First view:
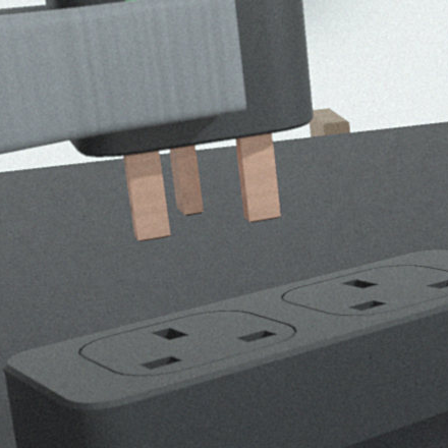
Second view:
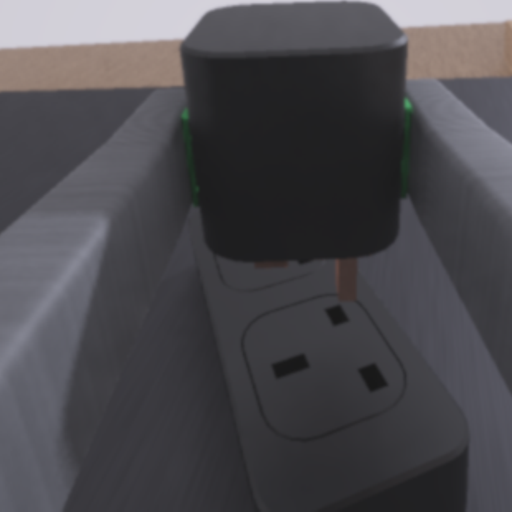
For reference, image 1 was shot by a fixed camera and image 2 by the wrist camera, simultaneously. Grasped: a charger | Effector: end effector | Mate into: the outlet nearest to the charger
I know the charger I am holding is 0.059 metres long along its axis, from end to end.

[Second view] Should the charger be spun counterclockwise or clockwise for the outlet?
Counterclockwise

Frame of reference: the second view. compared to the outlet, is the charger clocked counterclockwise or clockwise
clockwise

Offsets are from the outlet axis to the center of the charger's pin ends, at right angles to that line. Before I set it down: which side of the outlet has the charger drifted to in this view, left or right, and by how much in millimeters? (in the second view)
Left, 1 millimeter

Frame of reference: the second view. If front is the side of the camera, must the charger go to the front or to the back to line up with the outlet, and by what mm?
To the front, 6 mm.

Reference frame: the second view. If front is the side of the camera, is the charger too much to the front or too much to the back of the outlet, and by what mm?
Too much to the back, 6 mm.

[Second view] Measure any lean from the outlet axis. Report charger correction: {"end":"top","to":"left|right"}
{"end":"top","to":"left"}

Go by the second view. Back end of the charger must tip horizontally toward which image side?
Left
